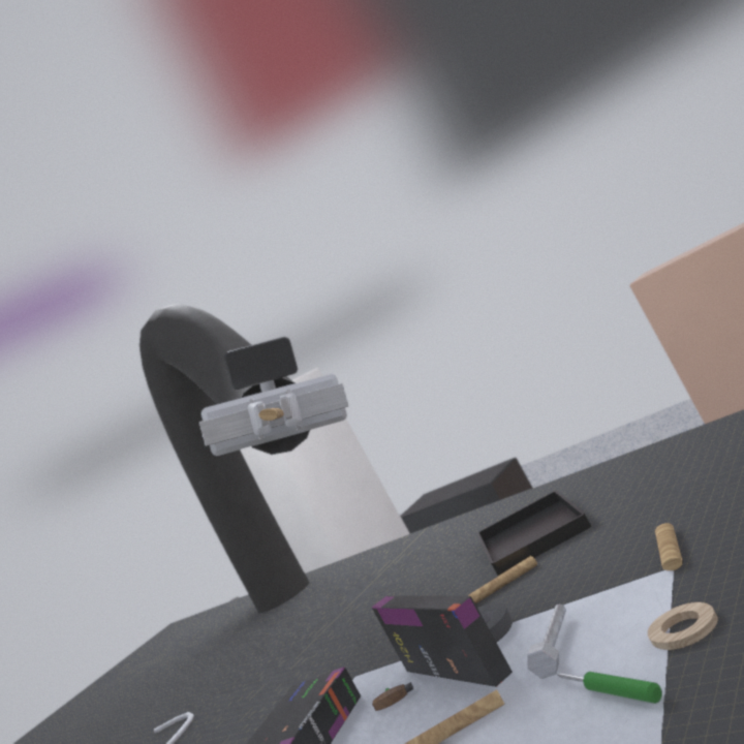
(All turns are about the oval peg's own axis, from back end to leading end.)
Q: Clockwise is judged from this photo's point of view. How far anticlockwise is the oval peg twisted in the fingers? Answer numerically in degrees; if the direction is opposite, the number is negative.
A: -17
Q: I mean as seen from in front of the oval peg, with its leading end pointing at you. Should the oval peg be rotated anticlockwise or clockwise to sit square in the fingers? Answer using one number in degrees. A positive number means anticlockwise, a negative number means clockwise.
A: +17
